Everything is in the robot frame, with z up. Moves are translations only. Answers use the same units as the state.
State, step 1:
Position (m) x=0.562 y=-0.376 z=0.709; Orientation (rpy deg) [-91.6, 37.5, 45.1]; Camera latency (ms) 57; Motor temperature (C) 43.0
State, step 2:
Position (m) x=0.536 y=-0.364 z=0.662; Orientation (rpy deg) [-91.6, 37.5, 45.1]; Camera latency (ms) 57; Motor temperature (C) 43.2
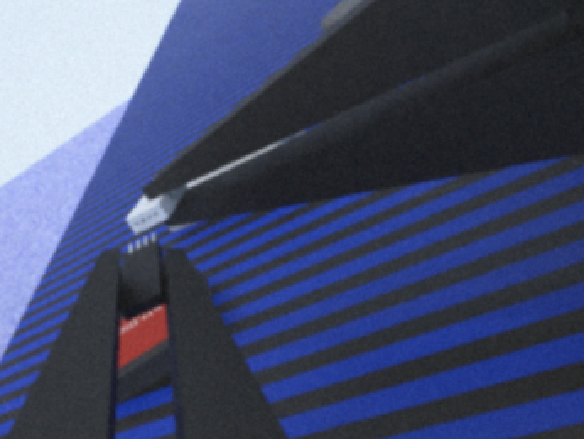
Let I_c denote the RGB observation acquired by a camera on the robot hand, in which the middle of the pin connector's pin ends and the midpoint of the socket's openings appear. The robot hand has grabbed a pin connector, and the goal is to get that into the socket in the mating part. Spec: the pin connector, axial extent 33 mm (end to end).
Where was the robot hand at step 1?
x=0.562 y=-0.376 z=0.709
